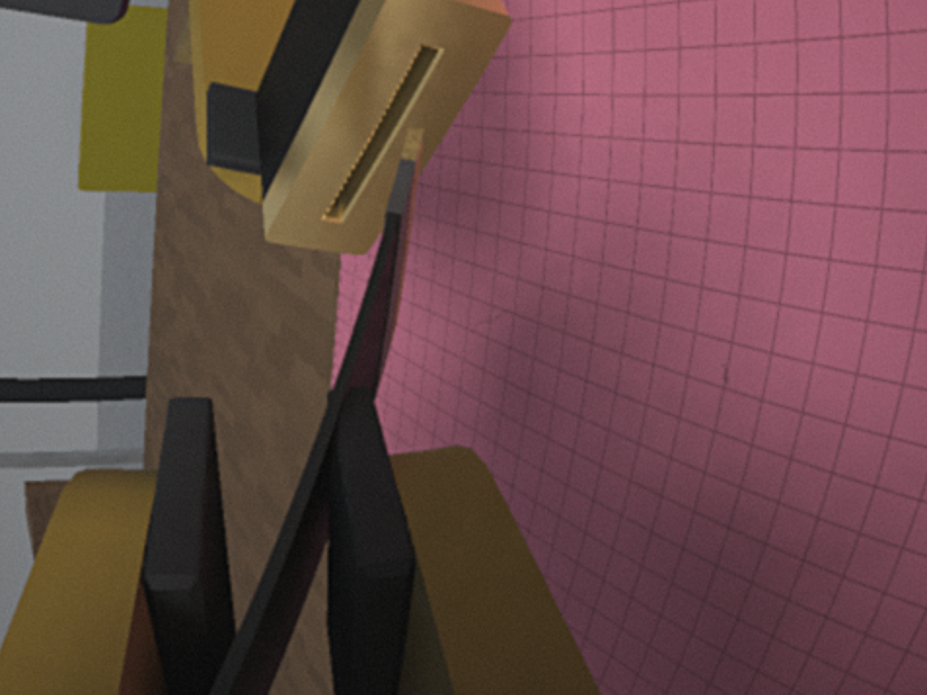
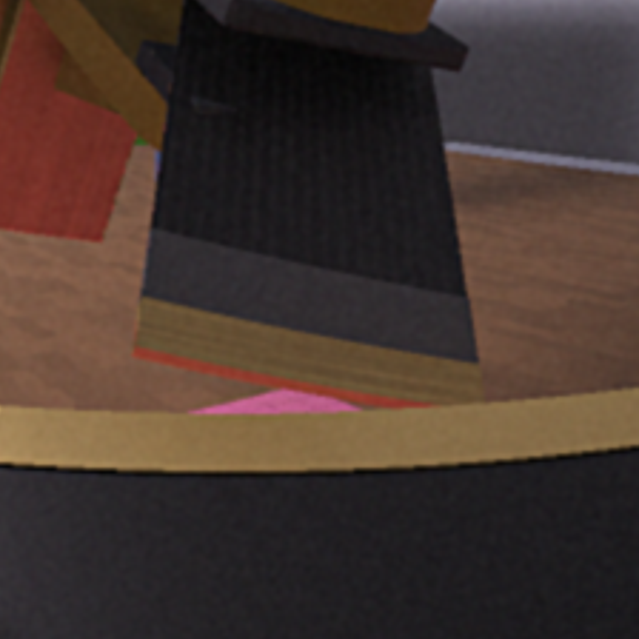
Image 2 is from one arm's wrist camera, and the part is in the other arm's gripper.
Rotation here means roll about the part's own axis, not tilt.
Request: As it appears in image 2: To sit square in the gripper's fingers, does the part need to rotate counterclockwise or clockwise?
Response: clockwise
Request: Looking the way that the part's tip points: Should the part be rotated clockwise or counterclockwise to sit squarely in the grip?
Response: counterclockwise
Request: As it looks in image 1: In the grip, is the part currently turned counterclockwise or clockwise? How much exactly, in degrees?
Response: clockwise, 2°
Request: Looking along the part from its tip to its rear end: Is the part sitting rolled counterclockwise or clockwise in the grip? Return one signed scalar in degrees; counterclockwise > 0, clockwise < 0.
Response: 2
